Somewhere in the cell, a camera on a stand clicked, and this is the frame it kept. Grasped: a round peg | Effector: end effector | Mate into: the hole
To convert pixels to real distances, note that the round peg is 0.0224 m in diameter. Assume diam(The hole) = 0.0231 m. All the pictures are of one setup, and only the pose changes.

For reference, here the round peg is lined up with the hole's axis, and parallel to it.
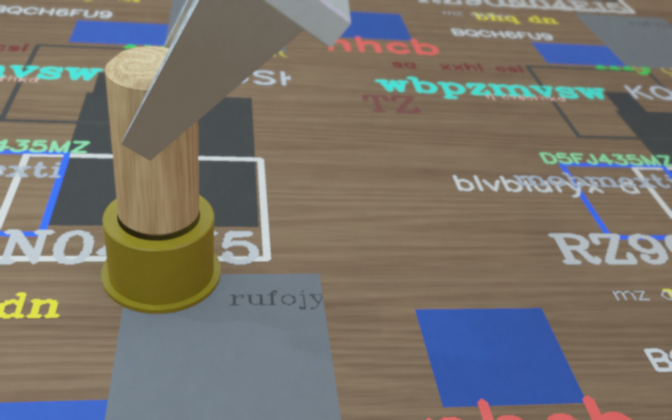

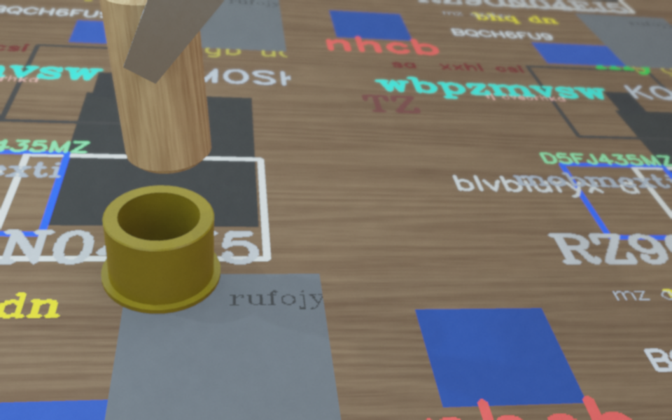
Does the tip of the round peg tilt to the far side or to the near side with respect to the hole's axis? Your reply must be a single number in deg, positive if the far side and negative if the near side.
-2
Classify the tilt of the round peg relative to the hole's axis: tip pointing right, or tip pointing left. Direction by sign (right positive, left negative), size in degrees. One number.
5
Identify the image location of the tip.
[169, 155]

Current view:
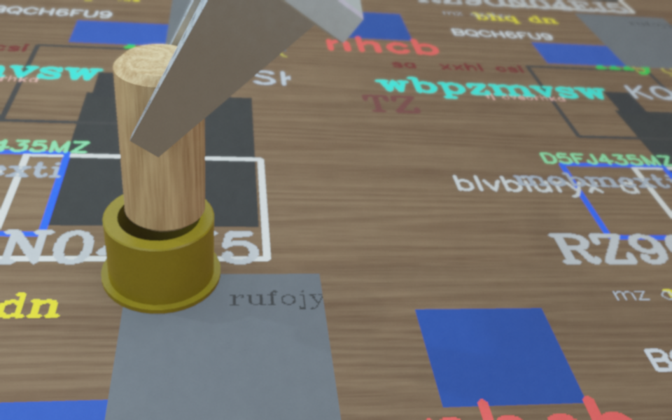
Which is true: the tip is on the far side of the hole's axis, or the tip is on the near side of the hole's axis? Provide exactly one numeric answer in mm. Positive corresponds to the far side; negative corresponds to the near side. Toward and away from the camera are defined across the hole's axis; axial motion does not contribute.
1.5
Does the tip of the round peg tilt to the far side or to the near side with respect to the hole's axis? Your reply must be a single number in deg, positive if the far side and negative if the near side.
0
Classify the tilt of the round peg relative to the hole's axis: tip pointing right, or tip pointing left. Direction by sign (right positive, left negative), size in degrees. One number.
0
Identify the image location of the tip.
[165, 211]

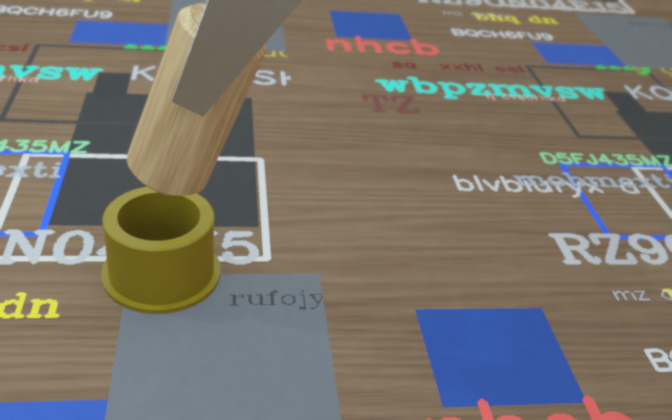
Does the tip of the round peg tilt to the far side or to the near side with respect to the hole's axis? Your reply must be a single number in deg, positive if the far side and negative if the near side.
5
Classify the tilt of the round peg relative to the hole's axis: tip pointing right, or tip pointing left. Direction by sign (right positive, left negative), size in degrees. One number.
-19
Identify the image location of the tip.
[165, 173]

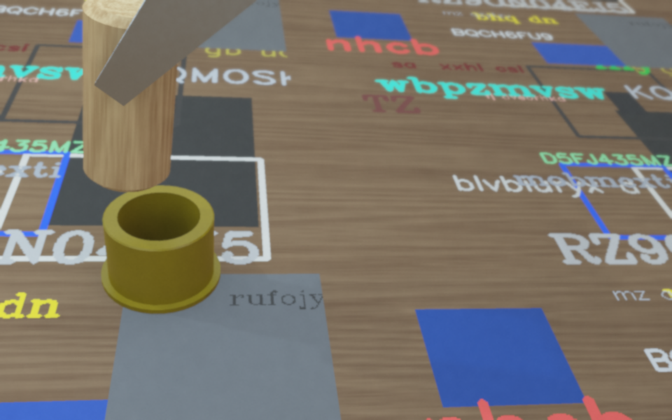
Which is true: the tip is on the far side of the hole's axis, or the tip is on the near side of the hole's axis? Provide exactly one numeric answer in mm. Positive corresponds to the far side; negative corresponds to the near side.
-0.8
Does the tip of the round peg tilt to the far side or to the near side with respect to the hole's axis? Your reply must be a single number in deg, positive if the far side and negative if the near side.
-1
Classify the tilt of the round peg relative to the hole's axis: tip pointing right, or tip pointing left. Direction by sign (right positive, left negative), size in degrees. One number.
-5
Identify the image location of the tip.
[127, 173]

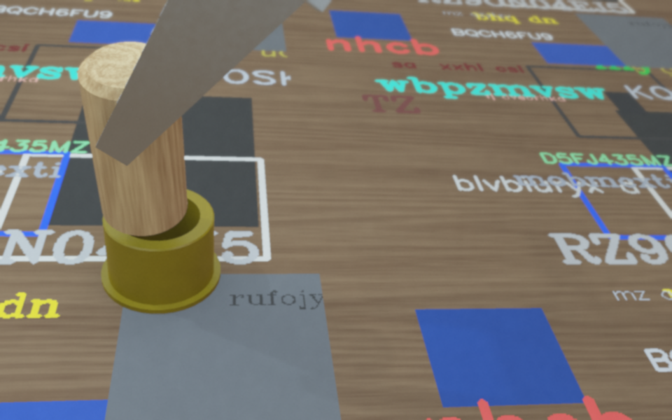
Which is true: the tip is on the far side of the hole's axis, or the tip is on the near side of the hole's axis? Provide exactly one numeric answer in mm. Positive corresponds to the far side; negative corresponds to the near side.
-6.1
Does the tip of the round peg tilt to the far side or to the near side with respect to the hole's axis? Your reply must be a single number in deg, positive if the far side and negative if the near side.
9
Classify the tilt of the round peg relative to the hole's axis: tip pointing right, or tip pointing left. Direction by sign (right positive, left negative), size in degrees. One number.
2
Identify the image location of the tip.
[145, 210]

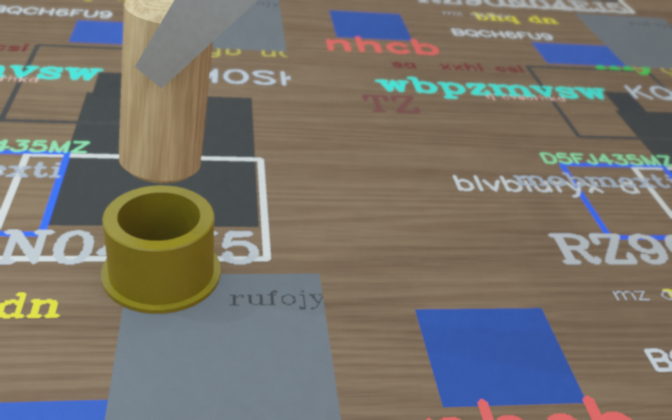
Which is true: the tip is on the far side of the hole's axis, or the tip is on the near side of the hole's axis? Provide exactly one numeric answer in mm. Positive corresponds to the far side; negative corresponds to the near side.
6.6
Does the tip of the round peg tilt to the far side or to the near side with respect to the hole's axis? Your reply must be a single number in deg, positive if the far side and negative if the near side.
-3
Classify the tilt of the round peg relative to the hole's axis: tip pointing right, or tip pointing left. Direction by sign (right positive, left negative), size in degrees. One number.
-6
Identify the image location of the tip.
[159, 166]

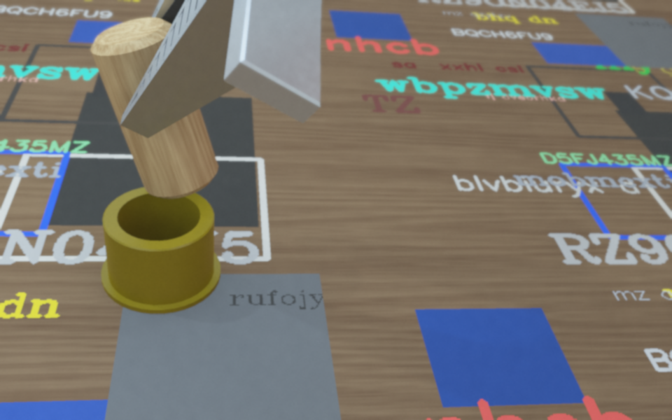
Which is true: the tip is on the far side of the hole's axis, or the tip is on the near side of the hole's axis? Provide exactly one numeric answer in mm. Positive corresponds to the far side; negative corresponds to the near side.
12.8
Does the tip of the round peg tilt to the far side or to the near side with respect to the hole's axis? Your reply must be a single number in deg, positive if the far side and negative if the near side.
-6
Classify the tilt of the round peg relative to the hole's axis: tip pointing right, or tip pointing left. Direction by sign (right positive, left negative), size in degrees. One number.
16
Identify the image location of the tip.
[183, 181]
